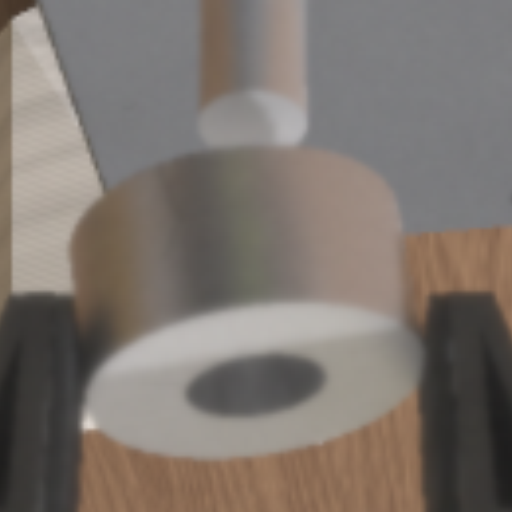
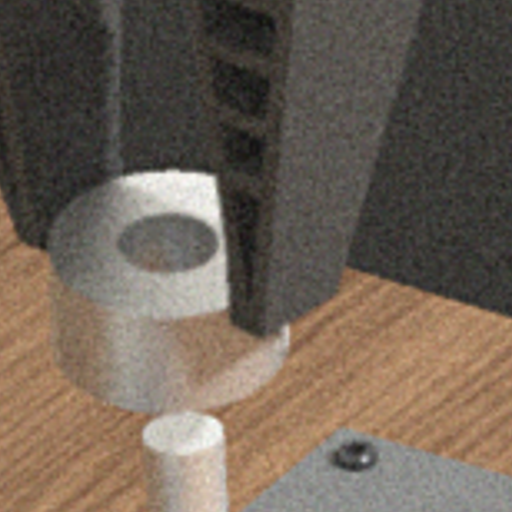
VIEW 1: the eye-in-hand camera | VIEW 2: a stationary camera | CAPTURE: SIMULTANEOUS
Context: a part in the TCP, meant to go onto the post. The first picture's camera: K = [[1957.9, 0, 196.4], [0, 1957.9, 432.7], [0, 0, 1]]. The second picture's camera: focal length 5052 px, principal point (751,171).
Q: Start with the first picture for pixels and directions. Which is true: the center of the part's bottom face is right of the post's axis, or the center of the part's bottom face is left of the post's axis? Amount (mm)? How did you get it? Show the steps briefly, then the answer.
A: Leading end at (233,233), post at (252,125)
Gap along the axis ≈ 8.6 mm
Pushed straight on, it lands at (233,122)
Its miss has a component of 18.6 px left
Scale that way ≈ 15.65 px/mm
Offset = 18.6 / 15.65 = 1.2 mm
Final answer: left, 1.2 mm

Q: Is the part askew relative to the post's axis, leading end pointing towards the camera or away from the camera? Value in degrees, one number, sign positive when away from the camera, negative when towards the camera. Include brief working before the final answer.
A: If it were straight, the part would be seen about 55° from end-on
It's seen about 60° from end-on
Its rear end leans 60 - 55 = 5° away from the camera, so its leading end points towards the camera
Final answer: -5

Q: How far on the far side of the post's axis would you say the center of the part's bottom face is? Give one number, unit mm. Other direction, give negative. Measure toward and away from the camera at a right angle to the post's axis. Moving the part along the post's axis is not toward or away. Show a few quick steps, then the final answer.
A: The first picture: leading end at (233,233), post at (252,125)
The second picture: leading end at (169,341), post at (182,433)
Let g be the gap along the axis, d the offset away from the first picture's camera, and s the offset to the right in the first picture
s ≈ -1.2 mm
In the first picture it looks 6.6 mm out along the axis: 0.79 g + 0.61 d = 6.6
In the second picture it looks 7.9 mm out along the axis: 0.86 g - 0.37 d - 0.36 s = 7.9
Solving: g = 8.6 mm, d = -0.3 mm
Final answer: -0.3

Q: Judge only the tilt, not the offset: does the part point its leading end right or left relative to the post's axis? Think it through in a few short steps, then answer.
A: Leading end at (233,233)
10 mm back along its center line: (254,377)
If it were straight, that would be at (232,372)
The difference has a component of 22.2 px right
At about 16.82 px/mm, that's 22.2 / 16.82 = 1.3 mm
Its rear end leans asin(1.3 / 10) = 7° that way, so its leading end points left
Final answer: left
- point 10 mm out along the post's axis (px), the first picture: (252,255)
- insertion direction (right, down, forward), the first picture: [0.01, -0.88, 0.48]
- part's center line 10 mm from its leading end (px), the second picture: (168,248)
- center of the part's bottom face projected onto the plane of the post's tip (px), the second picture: (175,427)

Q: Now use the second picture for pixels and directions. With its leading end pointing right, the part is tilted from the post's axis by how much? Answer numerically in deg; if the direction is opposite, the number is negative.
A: -2
